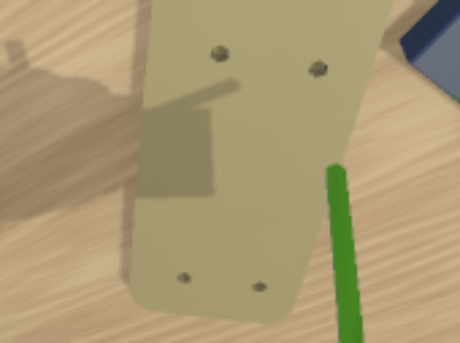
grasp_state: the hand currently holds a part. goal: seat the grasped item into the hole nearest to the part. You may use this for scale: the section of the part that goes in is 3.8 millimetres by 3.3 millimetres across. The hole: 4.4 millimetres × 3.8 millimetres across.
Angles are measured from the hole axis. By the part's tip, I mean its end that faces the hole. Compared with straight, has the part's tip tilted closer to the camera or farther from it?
Closer to the camera.
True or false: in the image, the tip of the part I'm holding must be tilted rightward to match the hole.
False
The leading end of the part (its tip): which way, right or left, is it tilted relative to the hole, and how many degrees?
Right, 2°
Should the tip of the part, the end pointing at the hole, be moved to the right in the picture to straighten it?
No
